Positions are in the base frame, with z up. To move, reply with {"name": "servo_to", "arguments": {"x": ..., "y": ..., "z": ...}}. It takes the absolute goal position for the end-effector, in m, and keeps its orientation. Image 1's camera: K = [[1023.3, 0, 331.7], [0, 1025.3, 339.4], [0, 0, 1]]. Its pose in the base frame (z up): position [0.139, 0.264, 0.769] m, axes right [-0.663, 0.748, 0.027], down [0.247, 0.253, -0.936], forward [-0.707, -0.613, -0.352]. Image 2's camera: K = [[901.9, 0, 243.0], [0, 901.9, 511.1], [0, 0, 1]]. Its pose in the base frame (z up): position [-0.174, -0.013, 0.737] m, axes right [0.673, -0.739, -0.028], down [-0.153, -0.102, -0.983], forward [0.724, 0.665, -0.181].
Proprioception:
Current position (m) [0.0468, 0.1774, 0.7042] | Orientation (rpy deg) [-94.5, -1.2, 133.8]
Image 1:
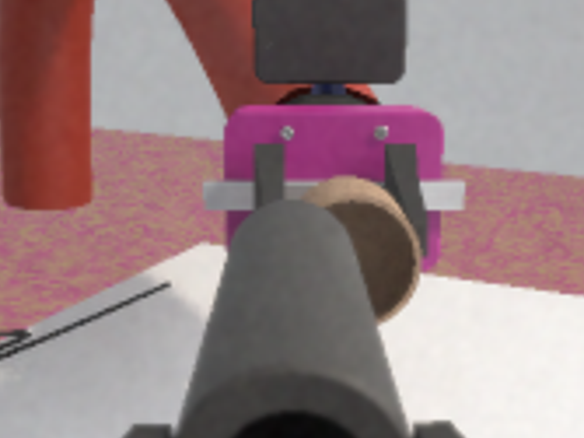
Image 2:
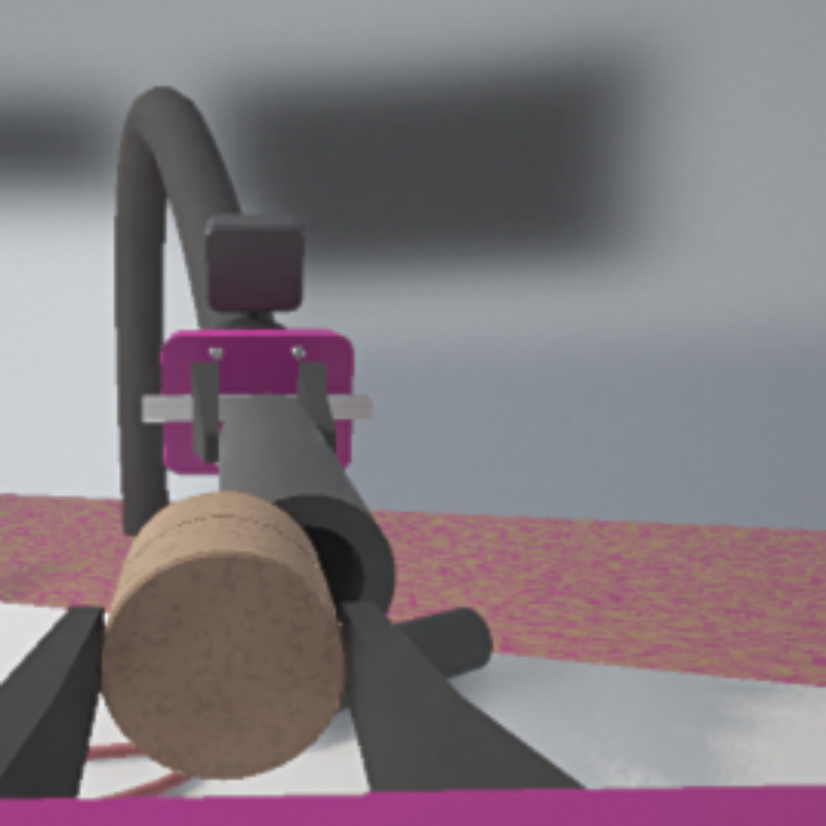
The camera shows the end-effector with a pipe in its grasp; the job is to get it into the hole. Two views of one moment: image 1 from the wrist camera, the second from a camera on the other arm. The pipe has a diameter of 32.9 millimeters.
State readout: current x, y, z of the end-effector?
[0.0468, 0.1774, 0.7042]

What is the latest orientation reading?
[-94.5, -1.2, 133.8]

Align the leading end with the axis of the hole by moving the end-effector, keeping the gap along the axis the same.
{"name": "servo_to", "arguments": {"x": 0.0358, "y": 0.1890, "z": 0.7039}}
